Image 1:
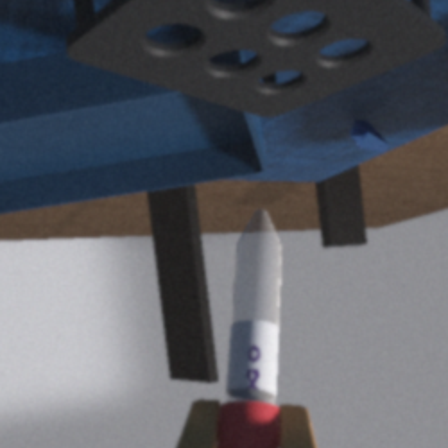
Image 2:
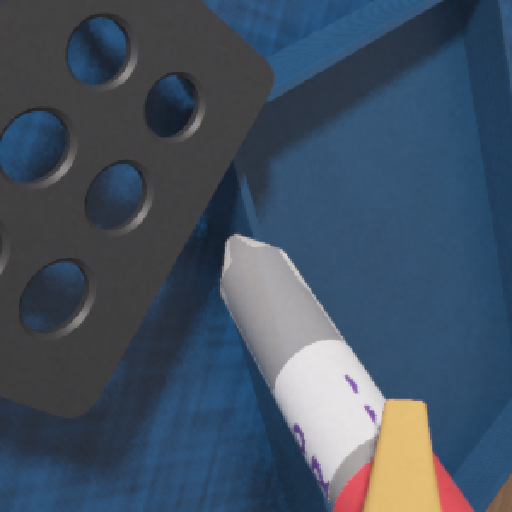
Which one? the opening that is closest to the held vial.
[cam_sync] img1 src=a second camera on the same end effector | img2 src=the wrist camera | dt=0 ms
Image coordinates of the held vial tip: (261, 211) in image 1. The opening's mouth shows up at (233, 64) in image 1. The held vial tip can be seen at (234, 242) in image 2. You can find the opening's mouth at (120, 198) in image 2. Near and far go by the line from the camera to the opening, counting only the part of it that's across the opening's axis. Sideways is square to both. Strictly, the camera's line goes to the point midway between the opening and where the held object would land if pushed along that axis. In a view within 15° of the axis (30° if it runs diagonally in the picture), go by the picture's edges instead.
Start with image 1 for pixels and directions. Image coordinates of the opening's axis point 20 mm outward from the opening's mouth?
(241, 137)

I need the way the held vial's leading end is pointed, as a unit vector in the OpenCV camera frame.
[0.07, -0.94, 0.33]

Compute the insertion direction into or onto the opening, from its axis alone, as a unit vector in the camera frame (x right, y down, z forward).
[-0.12, -0.99, -0.04]

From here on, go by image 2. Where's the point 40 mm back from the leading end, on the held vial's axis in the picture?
(334, 409)

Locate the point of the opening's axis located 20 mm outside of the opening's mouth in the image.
(177, 220)

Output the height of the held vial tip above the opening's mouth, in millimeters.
41 mm

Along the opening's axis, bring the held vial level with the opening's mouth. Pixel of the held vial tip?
(104, 191)

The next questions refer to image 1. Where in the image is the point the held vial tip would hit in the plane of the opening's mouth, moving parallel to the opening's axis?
(243, 57)

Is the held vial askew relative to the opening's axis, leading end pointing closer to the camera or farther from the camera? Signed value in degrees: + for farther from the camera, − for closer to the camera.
22

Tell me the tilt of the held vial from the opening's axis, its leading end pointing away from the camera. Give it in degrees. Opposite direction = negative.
22

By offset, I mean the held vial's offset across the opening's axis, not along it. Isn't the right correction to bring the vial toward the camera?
No

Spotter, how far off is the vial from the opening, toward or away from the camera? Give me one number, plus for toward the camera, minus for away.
+3 mm

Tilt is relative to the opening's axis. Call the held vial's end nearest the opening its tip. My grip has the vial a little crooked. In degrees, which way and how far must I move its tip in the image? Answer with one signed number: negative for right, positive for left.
9°

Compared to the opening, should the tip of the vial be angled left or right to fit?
Left.

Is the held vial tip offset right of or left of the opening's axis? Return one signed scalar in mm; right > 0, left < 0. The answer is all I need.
3

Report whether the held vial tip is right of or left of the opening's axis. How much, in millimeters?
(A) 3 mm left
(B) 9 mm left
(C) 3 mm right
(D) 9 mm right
C
